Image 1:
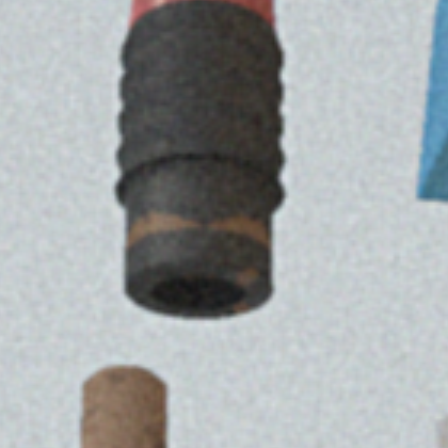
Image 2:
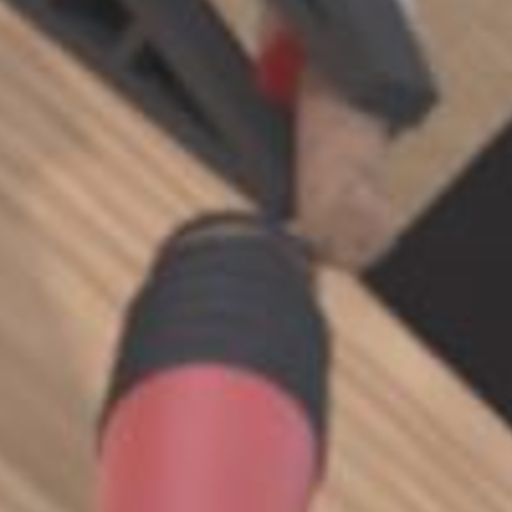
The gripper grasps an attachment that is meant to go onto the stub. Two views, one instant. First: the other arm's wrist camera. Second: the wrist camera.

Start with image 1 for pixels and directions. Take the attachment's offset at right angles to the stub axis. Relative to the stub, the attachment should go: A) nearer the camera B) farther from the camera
B
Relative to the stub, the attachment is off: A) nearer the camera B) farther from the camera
A
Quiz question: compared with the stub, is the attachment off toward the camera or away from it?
Toward it
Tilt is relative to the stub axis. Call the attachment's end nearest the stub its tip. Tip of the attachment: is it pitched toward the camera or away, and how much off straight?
Away, 3°
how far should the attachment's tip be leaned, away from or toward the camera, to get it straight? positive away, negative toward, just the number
-3°
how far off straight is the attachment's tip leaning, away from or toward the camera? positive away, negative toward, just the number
+3°
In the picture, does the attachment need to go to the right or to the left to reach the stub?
It needs to go to the left.
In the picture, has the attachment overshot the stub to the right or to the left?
It has overshot to the right.
